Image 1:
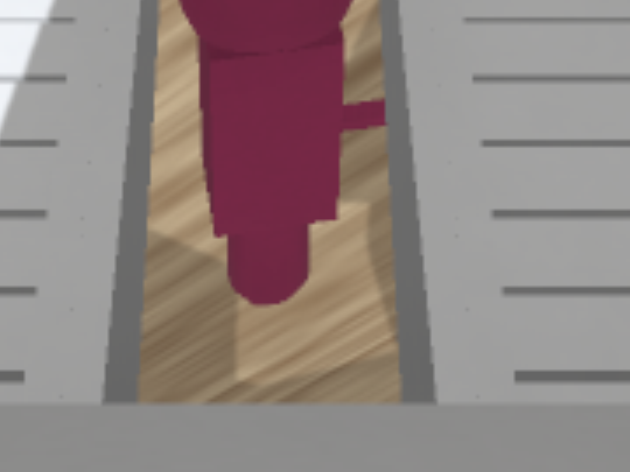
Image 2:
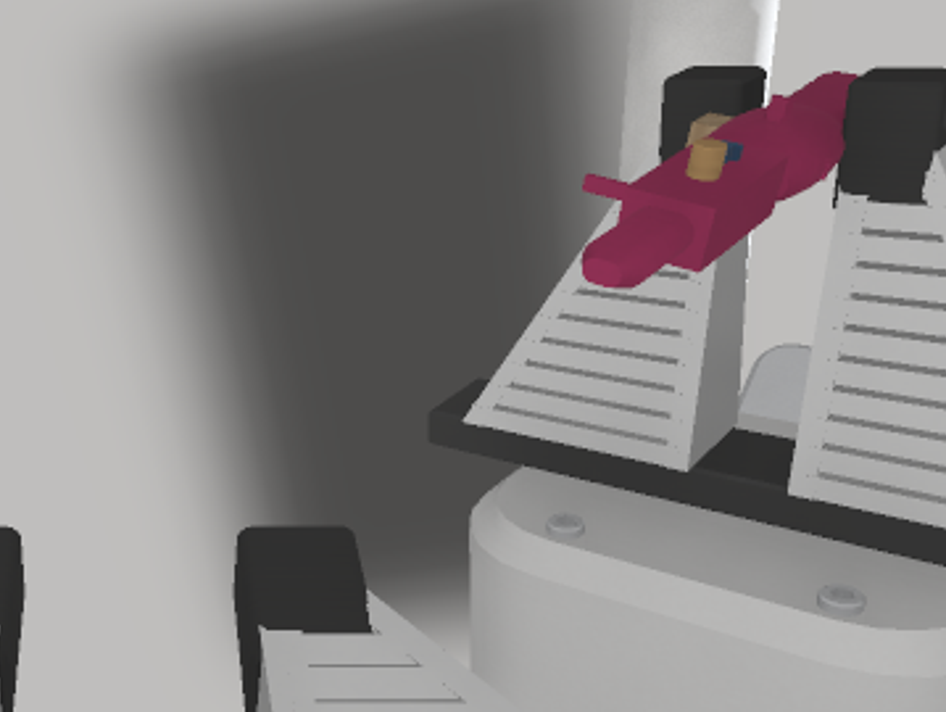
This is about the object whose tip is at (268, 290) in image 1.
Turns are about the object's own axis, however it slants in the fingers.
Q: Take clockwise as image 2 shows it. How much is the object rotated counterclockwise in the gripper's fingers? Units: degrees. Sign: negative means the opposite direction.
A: -9.7
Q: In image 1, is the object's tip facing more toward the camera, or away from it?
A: Away
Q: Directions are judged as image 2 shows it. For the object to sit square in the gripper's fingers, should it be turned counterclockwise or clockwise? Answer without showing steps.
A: Counterclockwise
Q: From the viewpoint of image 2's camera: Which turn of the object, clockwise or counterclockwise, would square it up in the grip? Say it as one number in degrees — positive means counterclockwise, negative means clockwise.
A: 9.7
